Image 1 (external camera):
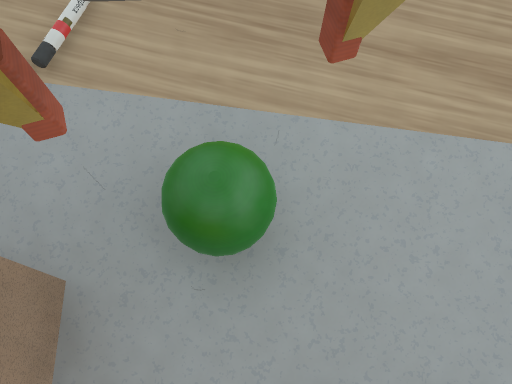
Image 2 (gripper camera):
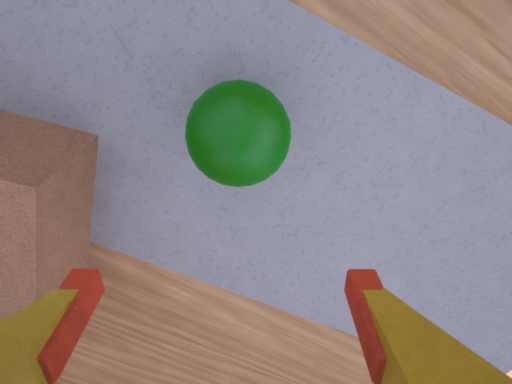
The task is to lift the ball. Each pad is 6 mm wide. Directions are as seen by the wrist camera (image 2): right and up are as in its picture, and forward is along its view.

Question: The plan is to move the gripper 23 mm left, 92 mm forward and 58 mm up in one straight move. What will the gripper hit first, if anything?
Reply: The ball

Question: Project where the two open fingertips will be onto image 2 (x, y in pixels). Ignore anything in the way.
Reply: (132, 136) and (262, 136)

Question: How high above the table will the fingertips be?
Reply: 33 mm

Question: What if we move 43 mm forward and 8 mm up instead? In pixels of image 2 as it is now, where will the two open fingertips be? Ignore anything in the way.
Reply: (147, 236) and (319, 236)

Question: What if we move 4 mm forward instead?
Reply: (108, 276) and (342, 276)

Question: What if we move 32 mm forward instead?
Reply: (138, 259) and (324, 259)

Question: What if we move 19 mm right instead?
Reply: (165, 279) and (407, 280)

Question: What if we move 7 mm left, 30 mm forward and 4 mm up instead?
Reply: (117, 250) and (306, 250)

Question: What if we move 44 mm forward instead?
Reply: (147, 254) and (318, 254)

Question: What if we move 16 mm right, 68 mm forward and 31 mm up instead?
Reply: (194, 183) and (342, 183)
